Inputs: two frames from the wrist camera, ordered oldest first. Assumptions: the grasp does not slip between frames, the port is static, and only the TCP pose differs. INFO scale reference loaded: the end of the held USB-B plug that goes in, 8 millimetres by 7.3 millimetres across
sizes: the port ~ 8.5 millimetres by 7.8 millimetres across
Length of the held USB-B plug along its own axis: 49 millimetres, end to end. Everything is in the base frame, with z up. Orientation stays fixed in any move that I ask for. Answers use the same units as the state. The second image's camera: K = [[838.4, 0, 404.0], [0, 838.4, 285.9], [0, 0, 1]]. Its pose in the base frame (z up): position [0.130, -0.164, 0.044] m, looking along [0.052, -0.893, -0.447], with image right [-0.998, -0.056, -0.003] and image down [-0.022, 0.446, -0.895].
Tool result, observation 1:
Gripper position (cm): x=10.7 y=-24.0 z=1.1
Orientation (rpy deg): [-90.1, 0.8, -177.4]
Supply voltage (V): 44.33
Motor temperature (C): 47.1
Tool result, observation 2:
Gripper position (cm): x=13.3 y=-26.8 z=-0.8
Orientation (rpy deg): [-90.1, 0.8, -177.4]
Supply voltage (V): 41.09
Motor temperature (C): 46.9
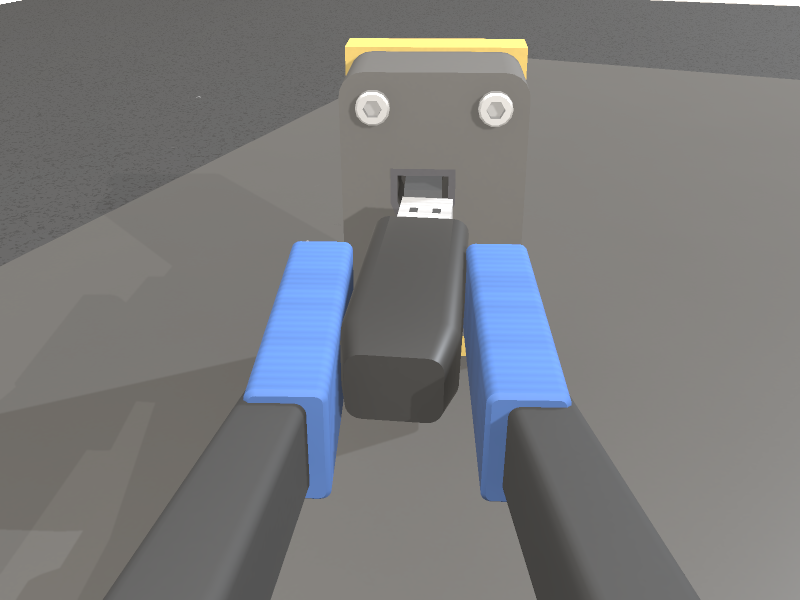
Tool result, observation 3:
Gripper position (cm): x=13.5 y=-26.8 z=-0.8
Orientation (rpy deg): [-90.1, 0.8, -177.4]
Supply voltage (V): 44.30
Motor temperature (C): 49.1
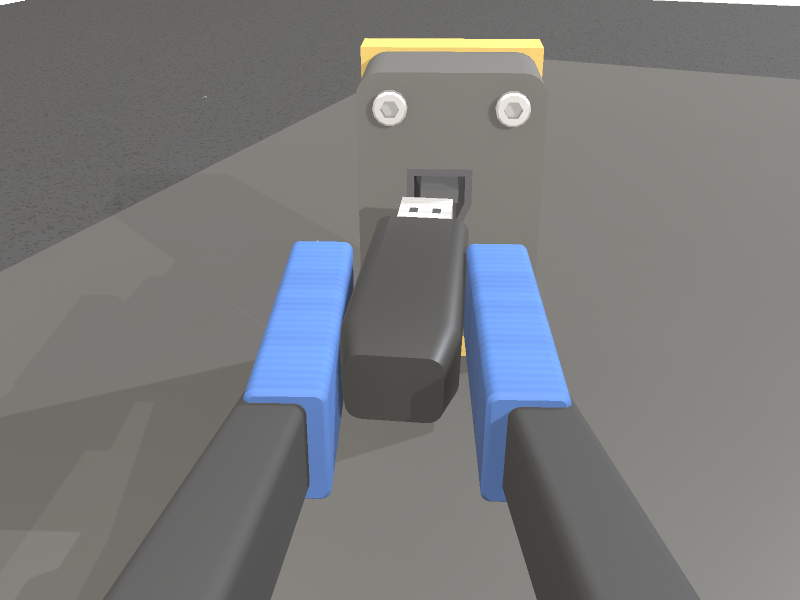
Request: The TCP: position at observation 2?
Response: x=13.3 y=-26.8 z=-0.8
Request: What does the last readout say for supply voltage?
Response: 44.30 V
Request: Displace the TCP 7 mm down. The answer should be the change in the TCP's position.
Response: x=0.0 y=0.0 z=-0.7
